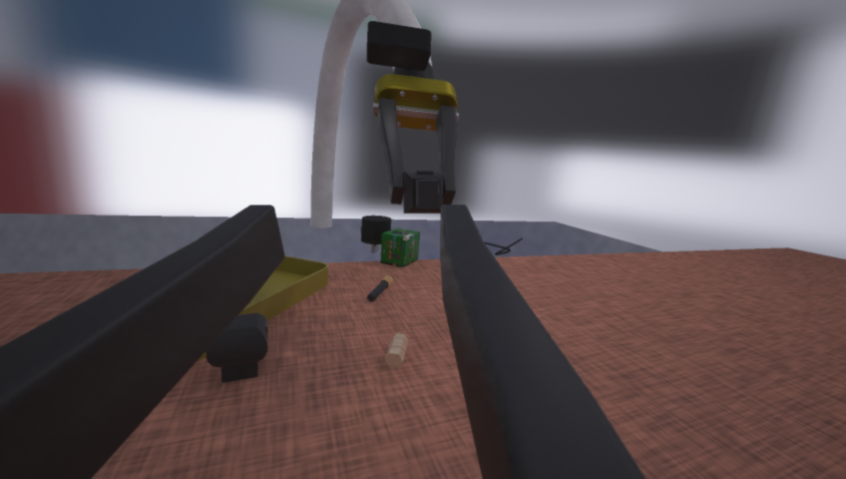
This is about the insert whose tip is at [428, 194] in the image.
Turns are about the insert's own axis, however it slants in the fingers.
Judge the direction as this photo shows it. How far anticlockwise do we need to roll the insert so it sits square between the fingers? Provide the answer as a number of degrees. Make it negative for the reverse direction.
-3
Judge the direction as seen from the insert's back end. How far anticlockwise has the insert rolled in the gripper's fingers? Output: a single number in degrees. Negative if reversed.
-3
